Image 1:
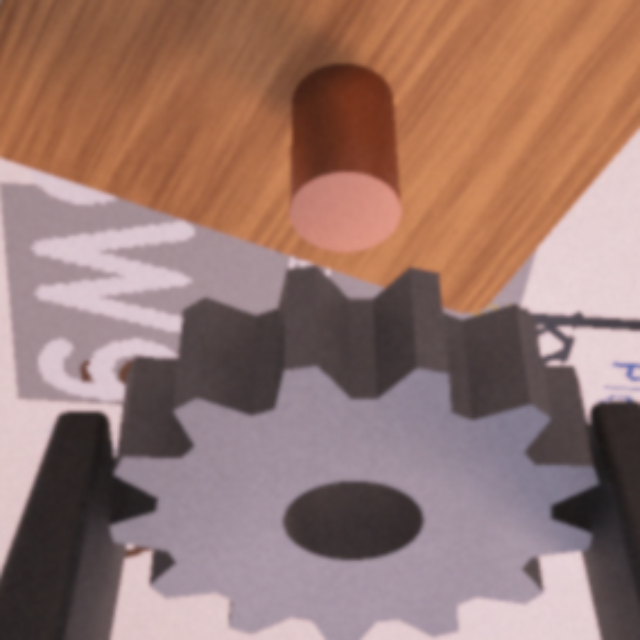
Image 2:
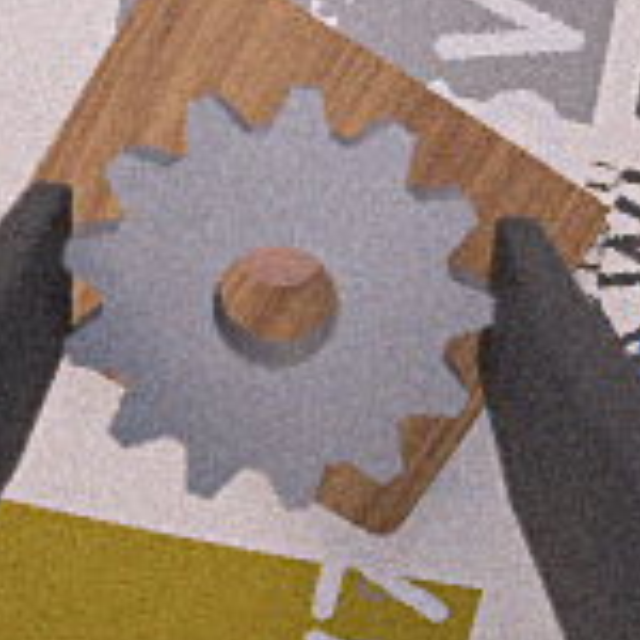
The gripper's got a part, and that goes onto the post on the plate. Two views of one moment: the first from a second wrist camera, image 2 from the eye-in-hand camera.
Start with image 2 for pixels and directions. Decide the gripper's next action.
It's lined up and straight, so slide it straight on.
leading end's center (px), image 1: (350, 421)
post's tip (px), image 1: (345, 213)
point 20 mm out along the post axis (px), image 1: (348, 353)
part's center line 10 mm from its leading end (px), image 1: (353, 512)
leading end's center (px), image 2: (277, 284)
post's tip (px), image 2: (281, 240)
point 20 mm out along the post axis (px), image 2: (279, 270)
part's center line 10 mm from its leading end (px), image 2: (275, 305)
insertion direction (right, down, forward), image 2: [0.03, -0.15, 0.99]
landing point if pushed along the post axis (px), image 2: (281, 240)
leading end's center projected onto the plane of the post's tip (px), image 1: (345, 213)
